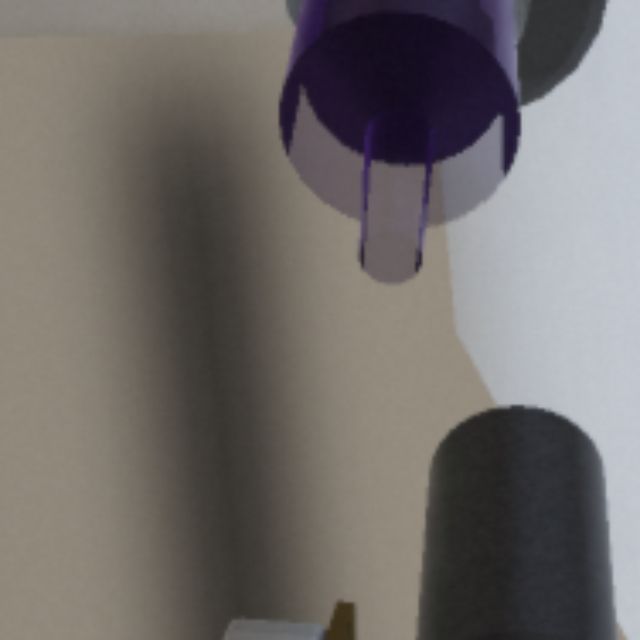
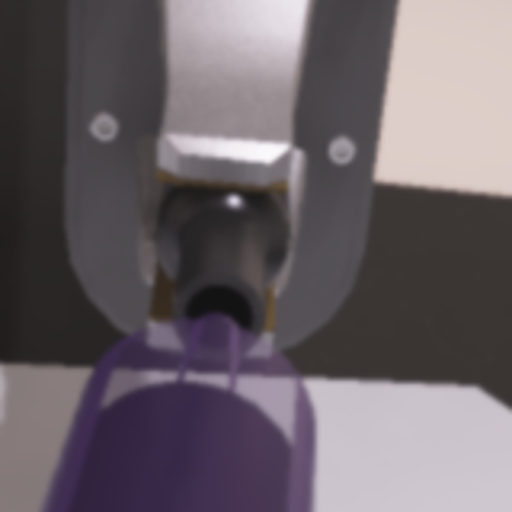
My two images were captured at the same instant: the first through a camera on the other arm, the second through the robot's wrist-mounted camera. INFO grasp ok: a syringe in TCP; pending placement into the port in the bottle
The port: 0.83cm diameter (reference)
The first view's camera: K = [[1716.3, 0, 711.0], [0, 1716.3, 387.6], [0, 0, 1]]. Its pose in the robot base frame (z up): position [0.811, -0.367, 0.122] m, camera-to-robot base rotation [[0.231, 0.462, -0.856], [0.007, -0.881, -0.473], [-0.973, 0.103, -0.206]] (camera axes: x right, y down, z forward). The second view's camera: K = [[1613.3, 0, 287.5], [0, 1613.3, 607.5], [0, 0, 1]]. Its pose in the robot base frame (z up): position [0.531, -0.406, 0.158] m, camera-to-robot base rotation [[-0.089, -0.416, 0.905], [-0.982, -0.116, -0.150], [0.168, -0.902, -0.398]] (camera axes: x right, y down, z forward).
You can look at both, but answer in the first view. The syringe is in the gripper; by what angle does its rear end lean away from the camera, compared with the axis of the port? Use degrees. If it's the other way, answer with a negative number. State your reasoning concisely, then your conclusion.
Tip at (390, 257)
50 mm back along its center line: (409, 12)
If it were straight, that would be at (421, 35)
The difference has a component of 22.6 px toward the camera
At about 9.5 px/mm, that's 22.6 / 9.5 = 2.4 mm
Its rear end leans asin(2.4 / 50) = 3° that way, so its tip points away from the camera
Answer: -3
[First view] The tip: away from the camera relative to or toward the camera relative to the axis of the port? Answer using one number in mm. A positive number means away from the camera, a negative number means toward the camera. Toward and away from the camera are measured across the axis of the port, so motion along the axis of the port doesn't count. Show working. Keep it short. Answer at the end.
The first view: tip at (390, 257), port at (517, 480)
The second view: tip at (215, 336), port at (218, 317)
Let g be the gap along the axis, d the offset away from the first view's camera, and s the offset to the right in the first view
s ≈ -9.7 mm
In the first view it looks 17.1 mm out along the axis: 0.56 g - 0.83 d - 0.07 s = 17.1
In the second view it looks -0.2 mm across the axis (right is positive): 1.0 d + 0.02 s = -0.2
Solving: g = 29.3 mm, d = 0.0 mm
Answer: 0.0
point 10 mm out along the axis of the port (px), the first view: (517, 397)
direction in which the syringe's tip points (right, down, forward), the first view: [0.12, 0.56, -0.82]
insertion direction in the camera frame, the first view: [0.10, 0.52, -0.85]
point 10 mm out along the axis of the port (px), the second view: (217, 351)
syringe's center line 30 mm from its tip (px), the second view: (190, 465)
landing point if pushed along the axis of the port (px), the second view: (221, 238)
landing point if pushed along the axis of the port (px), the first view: (361, 470)
